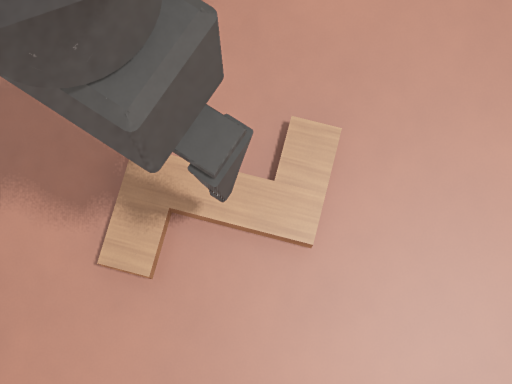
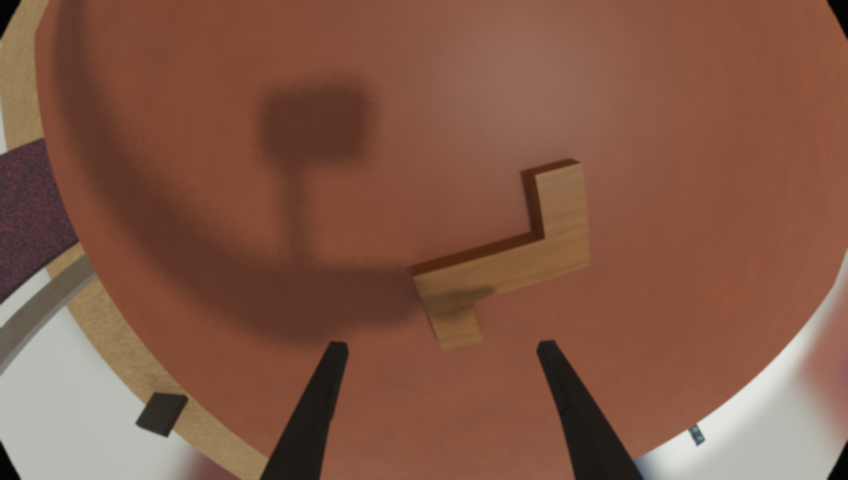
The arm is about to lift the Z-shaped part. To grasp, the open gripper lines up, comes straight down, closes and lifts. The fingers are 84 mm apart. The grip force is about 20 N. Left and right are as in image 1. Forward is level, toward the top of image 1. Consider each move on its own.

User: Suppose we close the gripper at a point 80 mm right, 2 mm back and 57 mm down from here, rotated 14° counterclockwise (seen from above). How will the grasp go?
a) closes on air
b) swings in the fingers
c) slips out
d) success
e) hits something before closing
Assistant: d

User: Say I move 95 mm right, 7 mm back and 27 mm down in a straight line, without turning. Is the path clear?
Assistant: Yes

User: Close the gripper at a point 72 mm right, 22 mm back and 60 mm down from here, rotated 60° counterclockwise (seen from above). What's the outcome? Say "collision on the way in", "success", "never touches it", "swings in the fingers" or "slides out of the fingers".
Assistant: slides out of the fingers

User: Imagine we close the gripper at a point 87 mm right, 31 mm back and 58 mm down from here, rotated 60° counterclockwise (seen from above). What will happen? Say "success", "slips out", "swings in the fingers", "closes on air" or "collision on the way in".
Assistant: slips out

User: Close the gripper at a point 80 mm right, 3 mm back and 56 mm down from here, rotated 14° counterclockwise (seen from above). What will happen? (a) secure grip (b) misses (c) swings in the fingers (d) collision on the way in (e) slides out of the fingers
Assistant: a

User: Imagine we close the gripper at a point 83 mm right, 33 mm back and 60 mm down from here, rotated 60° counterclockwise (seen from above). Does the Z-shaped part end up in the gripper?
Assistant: No.

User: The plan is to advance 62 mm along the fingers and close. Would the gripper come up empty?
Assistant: Yes

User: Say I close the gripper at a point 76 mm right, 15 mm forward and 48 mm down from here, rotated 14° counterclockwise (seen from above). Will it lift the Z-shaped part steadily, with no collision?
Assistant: No.

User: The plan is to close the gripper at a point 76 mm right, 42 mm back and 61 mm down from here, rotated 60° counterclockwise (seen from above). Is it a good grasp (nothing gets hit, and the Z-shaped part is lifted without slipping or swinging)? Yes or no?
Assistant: No

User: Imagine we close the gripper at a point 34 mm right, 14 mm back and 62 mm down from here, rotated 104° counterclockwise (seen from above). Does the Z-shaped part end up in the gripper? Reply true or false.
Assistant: true

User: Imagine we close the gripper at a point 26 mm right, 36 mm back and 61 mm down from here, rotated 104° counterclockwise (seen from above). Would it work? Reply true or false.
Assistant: true

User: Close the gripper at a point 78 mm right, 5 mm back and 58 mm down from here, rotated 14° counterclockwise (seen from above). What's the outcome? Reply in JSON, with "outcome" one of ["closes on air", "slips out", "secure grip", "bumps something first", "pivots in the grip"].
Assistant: {"outcome": "secure grip"}

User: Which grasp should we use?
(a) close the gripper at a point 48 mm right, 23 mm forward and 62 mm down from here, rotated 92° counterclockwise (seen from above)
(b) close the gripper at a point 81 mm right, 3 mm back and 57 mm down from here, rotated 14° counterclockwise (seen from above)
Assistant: (b)
